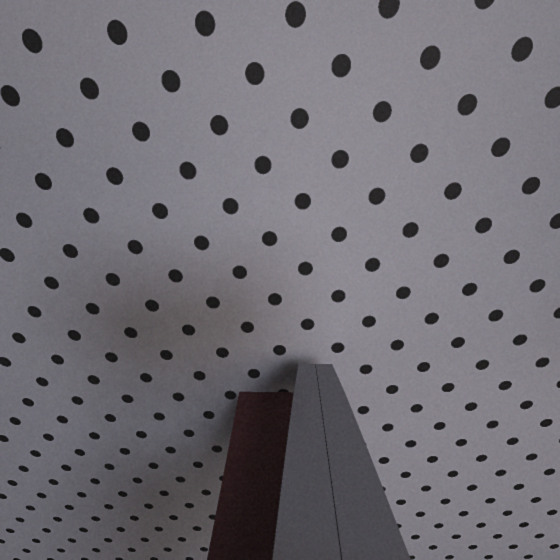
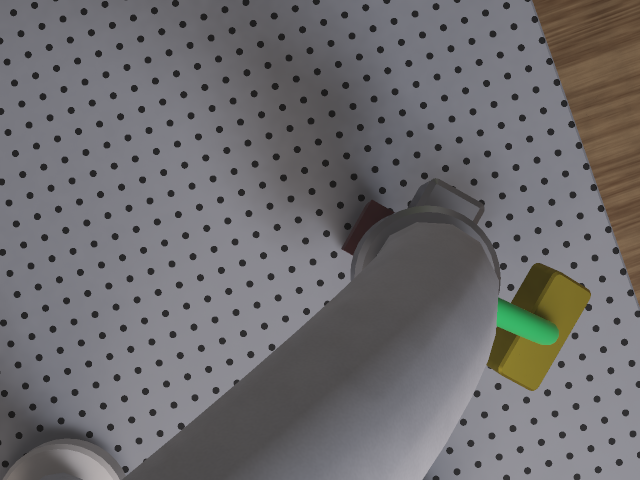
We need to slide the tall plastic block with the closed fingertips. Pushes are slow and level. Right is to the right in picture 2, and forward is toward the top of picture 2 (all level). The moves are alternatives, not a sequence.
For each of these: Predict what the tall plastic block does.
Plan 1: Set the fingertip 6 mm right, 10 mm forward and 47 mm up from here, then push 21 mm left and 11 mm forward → It starts to tip over.
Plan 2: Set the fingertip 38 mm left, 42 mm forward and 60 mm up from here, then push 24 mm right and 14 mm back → It starts to tip over.
